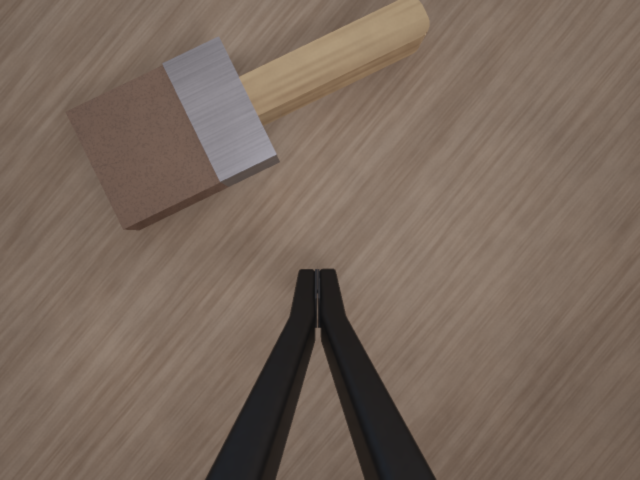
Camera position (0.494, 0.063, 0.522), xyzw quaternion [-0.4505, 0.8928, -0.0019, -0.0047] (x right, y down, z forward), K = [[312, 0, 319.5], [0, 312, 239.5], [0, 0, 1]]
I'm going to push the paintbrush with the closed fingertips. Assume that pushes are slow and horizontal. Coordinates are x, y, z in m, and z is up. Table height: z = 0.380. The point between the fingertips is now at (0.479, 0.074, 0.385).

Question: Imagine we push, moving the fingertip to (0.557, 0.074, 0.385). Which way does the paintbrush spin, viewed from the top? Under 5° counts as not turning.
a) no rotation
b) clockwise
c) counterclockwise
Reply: b

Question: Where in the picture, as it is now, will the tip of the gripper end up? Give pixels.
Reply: (211, 138)

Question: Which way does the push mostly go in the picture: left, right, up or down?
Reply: up

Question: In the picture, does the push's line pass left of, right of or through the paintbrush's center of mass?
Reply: Left of it

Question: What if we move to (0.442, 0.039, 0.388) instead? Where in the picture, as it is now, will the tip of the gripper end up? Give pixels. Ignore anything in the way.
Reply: (432, 302)

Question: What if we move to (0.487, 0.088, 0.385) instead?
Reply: (280, 287)
